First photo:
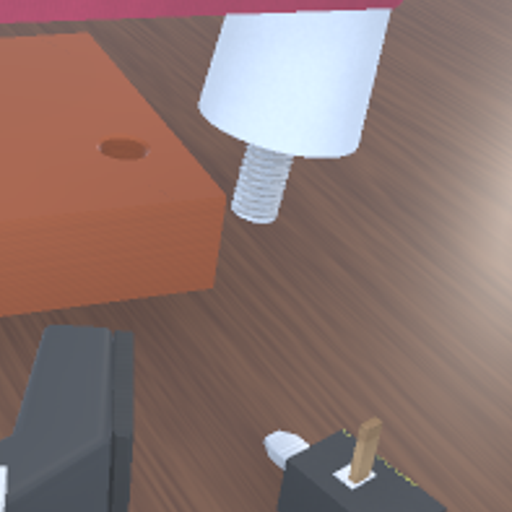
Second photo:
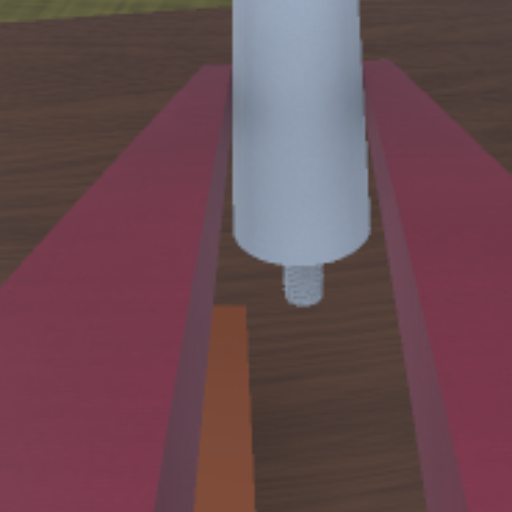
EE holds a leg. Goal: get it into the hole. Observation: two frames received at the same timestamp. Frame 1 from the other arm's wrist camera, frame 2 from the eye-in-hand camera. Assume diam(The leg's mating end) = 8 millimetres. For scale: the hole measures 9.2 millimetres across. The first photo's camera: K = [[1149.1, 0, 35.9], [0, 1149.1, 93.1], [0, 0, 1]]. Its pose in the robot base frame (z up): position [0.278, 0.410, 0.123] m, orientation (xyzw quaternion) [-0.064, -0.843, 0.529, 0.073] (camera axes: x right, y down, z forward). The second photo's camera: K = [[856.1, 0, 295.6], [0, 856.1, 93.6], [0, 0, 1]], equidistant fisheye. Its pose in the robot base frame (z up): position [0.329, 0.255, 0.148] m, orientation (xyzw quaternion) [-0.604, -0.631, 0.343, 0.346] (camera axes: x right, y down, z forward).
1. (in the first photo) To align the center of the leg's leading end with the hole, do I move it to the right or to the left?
left
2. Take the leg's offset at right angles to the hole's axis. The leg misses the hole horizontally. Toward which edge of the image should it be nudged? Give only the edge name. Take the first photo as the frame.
left
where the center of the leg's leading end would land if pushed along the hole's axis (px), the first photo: (250, 231)
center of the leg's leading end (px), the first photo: (253, 212)
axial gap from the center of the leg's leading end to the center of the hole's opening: 3.7 mm
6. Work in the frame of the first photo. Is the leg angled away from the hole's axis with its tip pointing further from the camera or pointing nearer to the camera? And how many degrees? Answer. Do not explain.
nearer, 6 degrees
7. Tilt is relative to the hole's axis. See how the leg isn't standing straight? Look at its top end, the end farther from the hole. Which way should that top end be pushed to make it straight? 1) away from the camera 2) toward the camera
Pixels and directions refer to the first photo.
2
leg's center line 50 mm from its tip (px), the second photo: (296, 65)
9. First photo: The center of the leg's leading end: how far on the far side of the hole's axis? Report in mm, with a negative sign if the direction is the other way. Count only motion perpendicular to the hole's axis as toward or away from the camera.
-24.4
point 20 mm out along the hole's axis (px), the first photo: (133, 50)
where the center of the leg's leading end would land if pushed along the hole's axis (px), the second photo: (303, 307)
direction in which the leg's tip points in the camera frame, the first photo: [-0.18, 0.92, 0.35]
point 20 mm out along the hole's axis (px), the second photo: (129, 277)
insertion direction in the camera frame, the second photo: [-0.02, 0.85, 0.53]
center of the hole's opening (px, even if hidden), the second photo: (140, 350)
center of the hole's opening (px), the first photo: (123, 146)
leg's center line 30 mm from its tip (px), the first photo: (298, 46)
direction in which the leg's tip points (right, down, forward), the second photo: [0.03, 0.91, 0.41]
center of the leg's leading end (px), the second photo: (303, 295)
